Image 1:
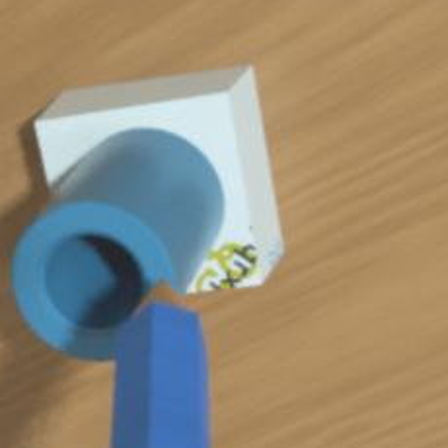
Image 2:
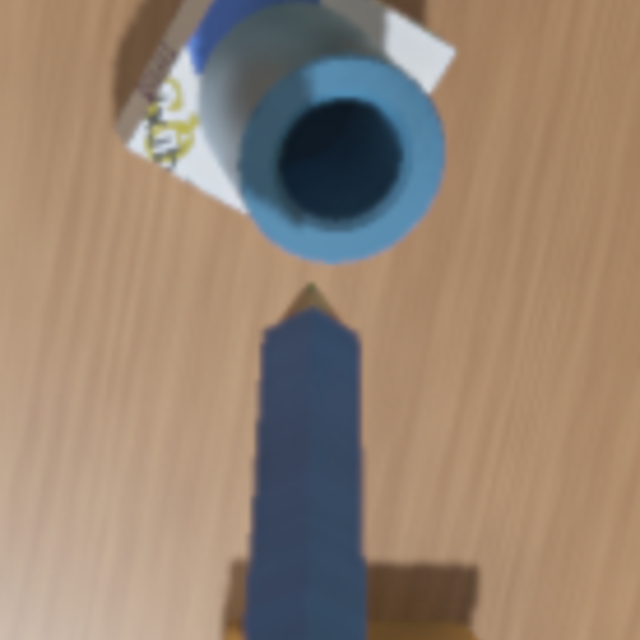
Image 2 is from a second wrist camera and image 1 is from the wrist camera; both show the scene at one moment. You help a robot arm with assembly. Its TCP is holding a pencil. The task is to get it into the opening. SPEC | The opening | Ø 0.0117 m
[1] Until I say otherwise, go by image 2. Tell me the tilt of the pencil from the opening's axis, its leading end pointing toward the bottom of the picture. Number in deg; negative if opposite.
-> -8
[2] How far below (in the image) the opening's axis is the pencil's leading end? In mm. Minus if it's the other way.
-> 10.0
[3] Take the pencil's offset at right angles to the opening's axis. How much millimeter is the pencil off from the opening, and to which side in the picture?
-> 3.7 mm to the left
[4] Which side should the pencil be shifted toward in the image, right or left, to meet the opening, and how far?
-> Right, 3.7 mm
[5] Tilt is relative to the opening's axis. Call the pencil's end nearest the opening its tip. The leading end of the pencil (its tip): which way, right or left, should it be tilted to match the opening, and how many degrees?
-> Left, 11°
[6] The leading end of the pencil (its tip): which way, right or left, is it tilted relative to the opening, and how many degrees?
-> Right, 11°
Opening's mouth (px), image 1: [91, 285]
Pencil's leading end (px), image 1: [163, 282]
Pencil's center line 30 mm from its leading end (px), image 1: [161, 417]
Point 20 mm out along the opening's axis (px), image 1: [41, 357]
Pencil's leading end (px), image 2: [310, 287]
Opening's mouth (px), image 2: [342, 161]
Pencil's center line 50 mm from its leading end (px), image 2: [304, 576]
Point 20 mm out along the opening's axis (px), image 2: [389, 218]
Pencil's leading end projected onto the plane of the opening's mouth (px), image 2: [297, 267]
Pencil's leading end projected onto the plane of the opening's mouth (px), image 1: [177, 260]
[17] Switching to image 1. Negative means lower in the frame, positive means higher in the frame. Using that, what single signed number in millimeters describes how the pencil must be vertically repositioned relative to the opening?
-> -4.4 mm
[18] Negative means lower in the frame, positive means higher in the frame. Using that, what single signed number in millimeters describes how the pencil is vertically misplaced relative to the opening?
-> +4.4 mm
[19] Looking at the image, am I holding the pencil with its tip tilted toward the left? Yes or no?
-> Yes
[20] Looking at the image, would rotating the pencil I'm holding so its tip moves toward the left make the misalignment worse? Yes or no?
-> Yes
